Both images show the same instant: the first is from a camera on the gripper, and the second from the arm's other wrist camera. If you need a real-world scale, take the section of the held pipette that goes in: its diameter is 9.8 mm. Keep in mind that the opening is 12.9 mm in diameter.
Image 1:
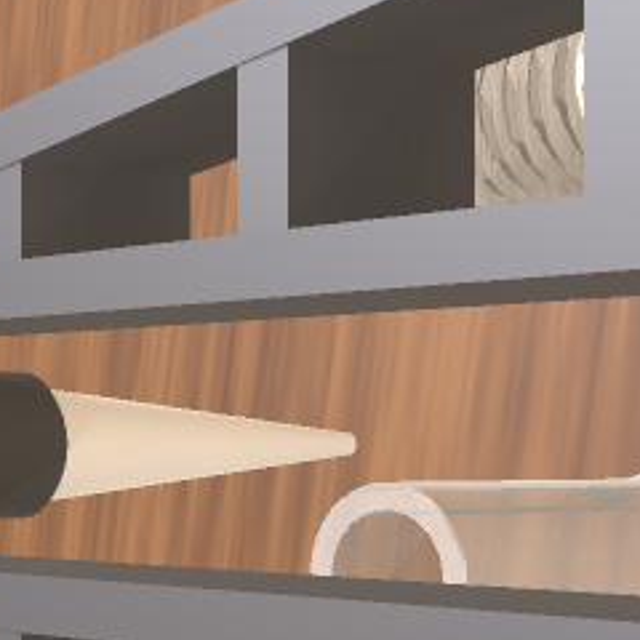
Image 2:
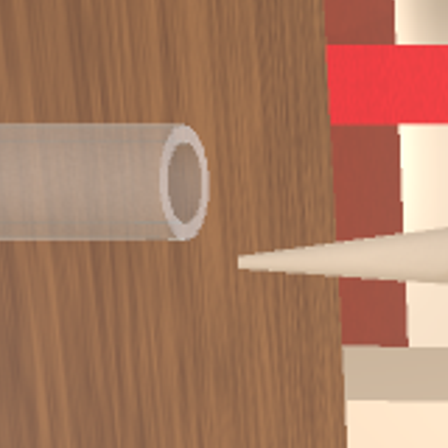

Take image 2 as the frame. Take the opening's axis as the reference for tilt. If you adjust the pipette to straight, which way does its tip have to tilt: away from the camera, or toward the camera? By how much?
Away from the camera, 5 degrees
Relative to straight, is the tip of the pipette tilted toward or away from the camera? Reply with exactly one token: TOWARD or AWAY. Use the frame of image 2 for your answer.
TOWARD
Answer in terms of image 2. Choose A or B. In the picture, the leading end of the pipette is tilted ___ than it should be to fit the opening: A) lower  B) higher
A
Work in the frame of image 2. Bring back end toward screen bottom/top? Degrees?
Toward screen bottom, 2°
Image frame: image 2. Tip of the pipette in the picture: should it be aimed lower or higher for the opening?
higher
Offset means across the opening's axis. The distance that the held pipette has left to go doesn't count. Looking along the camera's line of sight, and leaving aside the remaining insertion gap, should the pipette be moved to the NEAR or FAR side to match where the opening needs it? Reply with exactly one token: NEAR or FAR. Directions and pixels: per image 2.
NEAR
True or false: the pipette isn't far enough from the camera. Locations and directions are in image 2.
False
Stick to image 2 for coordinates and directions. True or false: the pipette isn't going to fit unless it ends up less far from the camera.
True
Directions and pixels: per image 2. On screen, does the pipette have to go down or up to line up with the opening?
Up
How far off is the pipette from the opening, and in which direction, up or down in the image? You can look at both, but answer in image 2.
12.6 mm down
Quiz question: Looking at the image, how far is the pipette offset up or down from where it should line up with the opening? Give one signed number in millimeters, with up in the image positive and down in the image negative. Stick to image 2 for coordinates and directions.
-12.6 mm
